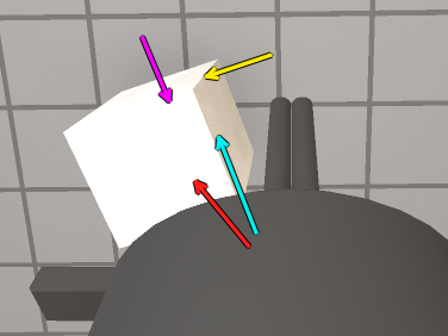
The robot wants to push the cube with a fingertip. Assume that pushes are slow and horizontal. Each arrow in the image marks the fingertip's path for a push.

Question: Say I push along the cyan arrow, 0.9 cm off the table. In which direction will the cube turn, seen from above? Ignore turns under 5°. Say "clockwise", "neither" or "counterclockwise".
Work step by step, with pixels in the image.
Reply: The push goes from (256, 232) to (218, 137).
In the image, it goes mostly up.
The center of mass is at (173, 143). Projected to the push's height, it's at (184, 128).
The push's line passes right of the center of mass.
Pushing up, right of the center of mass, turns it counterclockwise.
Answer: counterclockwise
